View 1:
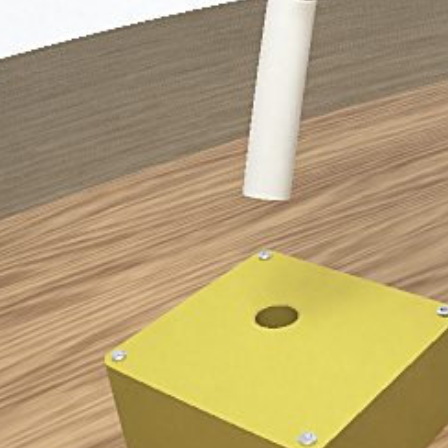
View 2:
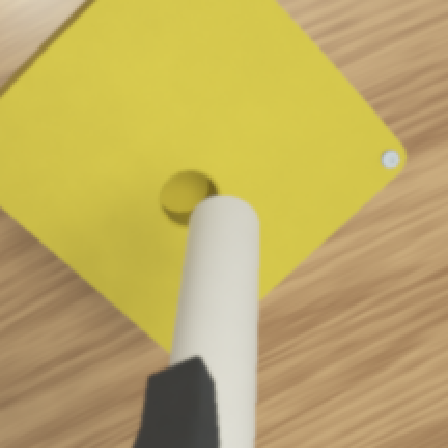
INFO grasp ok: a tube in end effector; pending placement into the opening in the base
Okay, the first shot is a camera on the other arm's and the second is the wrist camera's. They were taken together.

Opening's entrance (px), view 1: (276, 314)
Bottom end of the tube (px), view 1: (266, 195)
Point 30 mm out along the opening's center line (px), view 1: (268, 239)
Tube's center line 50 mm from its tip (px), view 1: (286, 40)
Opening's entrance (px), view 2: (190, 199)
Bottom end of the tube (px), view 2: (224, 225)
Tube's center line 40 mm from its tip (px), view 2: (215, 337)
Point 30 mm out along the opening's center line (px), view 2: (210, 230)
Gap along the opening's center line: 49 mm
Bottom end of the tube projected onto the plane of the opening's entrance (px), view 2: (189, 176)
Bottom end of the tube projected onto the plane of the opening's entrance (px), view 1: (279, 324)

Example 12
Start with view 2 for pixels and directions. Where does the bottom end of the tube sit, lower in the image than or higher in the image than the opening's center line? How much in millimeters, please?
Higher, 7 mm

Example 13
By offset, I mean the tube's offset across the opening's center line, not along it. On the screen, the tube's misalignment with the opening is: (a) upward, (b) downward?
(a) upward

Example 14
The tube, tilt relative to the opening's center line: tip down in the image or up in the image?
Up

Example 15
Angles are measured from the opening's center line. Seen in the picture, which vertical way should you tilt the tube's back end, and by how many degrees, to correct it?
Up, 15°

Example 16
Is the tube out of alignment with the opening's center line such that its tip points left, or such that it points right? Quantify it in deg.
Right, 13°
